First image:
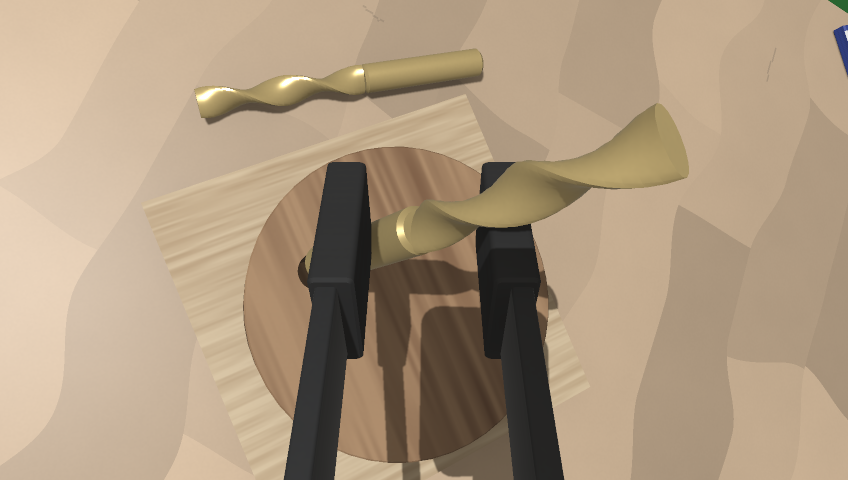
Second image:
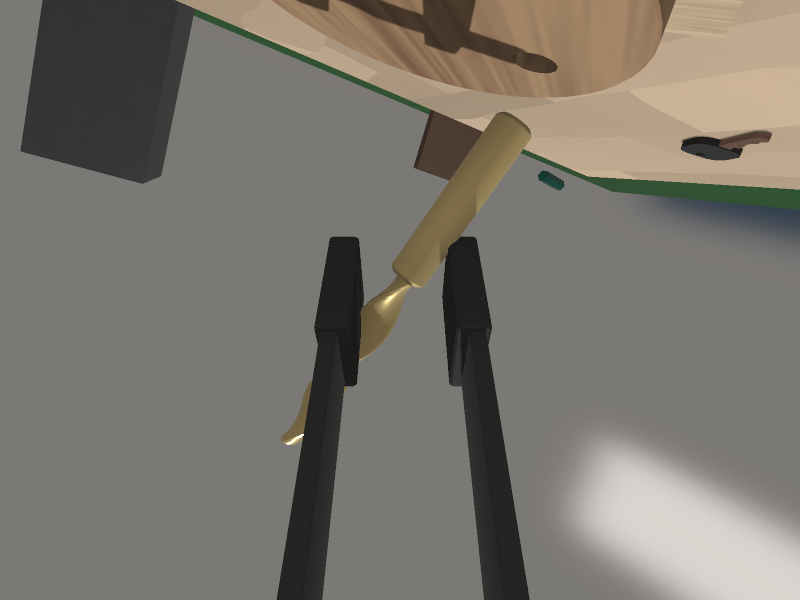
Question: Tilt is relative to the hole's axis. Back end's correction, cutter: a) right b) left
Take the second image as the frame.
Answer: a

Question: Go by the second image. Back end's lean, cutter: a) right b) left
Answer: b

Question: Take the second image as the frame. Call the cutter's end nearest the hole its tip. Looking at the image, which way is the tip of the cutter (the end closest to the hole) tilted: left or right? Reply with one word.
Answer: right
